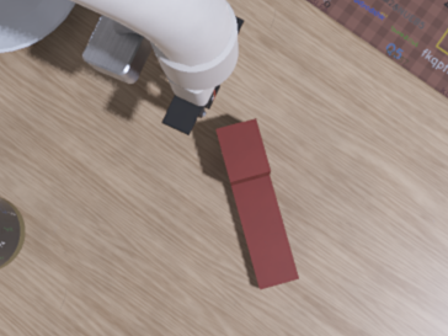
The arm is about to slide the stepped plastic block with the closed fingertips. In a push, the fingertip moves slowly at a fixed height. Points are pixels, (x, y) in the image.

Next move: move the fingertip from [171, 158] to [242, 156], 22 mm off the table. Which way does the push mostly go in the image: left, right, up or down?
right

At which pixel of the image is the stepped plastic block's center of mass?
[252, 185]

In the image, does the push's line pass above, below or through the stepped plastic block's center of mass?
Above it

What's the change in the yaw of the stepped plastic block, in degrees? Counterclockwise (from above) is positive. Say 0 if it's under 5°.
-21
